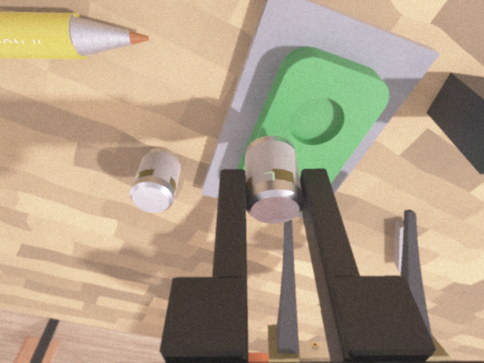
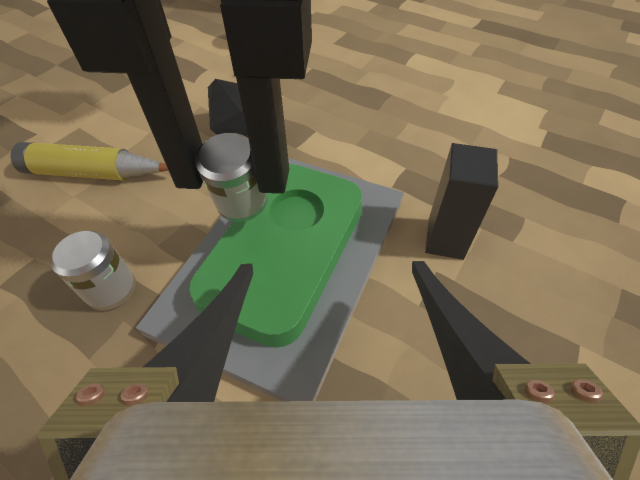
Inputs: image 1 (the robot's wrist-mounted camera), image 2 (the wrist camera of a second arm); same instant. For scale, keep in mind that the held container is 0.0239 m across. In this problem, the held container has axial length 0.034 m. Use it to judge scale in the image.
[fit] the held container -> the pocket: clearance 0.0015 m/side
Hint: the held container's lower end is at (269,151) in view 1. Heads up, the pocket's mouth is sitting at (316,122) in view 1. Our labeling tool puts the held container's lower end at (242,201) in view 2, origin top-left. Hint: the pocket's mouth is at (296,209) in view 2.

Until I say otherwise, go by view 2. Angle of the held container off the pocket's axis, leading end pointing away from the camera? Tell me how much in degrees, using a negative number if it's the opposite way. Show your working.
If it were straight, the held container would be seen about 44° from end-on
It's seen about 36° from end-on
Its rear end leans 44 - 36 = 8° closer to the camera, so its leading end points farther from the camera
Final answer: +8
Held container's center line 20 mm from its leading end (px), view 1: (272,183)
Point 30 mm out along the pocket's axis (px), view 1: (329,160)
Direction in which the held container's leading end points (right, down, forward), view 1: [0.00, -0.78, 0.63]
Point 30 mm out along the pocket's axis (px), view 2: (292,163)
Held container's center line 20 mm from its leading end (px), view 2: (232,175)
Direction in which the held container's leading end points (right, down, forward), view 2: [0.03, 0.47, 0.88]
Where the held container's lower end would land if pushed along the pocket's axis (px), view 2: (246,218)
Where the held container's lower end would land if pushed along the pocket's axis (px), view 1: (268,136)
